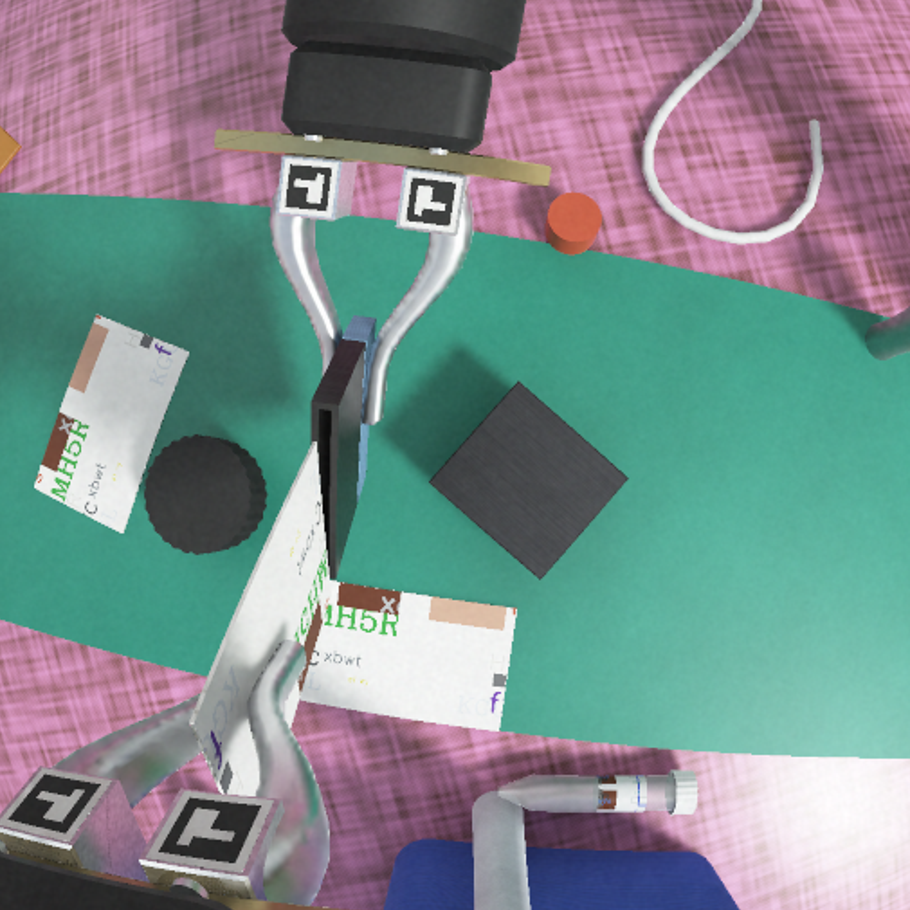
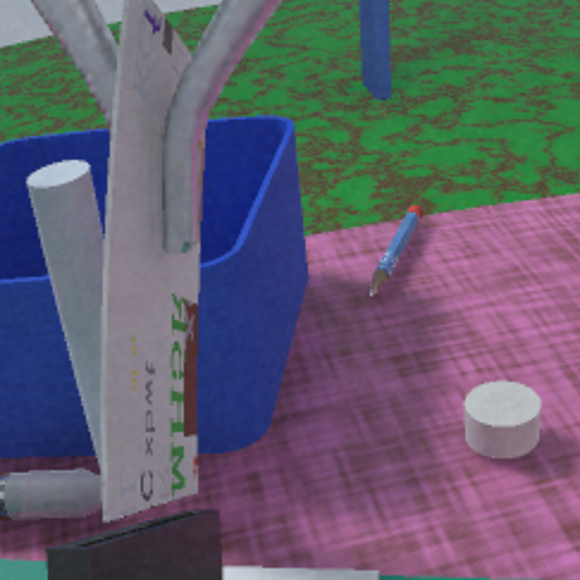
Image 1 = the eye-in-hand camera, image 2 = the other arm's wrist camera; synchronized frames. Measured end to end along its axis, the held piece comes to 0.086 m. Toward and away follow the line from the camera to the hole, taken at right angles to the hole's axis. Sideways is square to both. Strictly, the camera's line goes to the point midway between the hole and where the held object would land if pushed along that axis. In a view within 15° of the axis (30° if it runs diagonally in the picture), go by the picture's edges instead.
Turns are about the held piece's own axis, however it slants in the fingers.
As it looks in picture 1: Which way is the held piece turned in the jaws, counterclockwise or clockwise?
clockwise
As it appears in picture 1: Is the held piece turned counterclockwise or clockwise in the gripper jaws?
clockwise
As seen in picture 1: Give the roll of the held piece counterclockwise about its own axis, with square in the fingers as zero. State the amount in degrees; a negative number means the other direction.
-8.2
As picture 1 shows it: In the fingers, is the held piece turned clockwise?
yes
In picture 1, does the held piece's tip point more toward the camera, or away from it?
away
